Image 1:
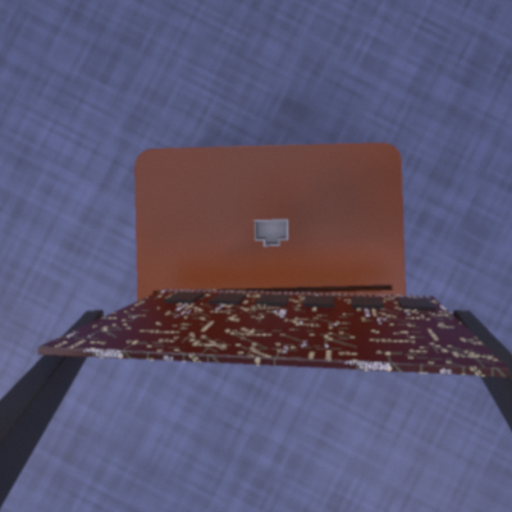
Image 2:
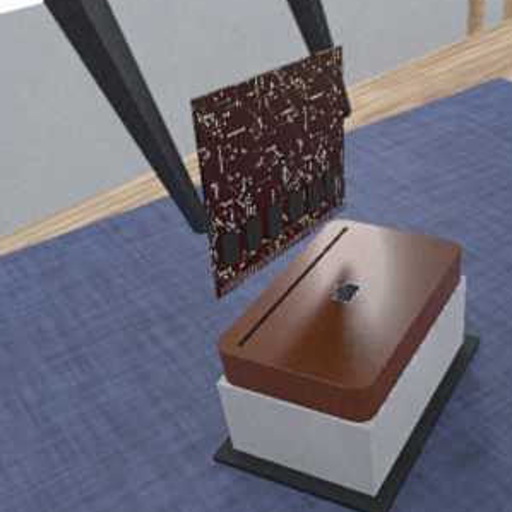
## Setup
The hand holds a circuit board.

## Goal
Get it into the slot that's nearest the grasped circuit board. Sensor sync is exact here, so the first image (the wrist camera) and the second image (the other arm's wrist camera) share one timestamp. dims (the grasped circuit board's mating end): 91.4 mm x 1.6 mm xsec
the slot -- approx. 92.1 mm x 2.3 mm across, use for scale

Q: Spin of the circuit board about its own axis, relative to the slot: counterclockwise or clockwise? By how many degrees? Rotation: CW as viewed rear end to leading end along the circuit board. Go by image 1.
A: Clockwise, 1°
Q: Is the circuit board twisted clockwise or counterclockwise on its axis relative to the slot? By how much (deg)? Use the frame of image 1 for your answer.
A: Clockwise, 1°
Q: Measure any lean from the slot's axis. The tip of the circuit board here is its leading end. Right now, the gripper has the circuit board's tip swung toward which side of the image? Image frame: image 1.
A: Right
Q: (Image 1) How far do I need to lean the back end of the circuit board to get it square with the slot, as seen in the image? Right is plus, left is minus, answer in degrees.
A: 8°
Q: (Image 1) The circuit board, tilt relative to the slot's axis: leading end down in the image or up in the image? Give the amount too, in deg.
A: 0°
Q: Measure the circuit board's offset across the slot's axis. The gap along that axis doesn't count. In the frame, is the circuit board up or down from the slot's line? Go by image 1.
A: It's up from the line in the frame.
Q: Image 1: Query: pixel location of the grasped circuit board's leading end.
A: (292, 294)
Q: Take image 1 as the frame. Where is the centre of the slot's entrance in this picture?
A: (272, 290)
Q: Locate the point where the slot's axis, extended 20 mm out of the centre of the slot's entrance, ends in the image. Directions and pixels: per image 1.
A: (272, 301)
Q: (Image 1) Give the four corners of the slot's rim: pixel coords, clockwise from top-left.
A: (157, 290), (388, 284), (388, 290), (157, 296)
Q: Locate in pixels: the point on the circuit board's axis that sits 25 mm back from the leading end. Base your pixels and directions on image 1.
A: (283, 311)
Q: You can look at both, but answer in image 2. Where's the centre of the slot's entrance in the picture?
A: (298, 280)
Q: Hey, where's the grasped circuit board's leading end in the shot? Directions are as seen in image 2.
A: (288, 248)
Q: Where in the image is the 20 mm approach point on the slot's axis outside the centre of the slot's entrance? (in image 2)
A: (292, 239)
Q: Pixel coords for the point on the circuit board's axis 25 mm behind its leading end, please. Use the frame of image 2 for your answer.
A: (284, 187)
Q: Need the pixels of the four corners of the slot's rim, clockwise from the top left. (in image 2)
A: (343, 228), (347, 229), (243, 344), (238, 342)
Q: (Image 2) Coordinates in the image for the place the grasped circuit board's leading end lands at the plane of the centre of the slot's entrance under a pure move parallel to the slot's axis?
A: (294, 291)
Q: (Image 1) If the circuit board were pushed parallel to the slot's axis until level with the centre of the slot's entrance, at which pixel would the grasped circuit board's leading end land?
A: (291, 284)
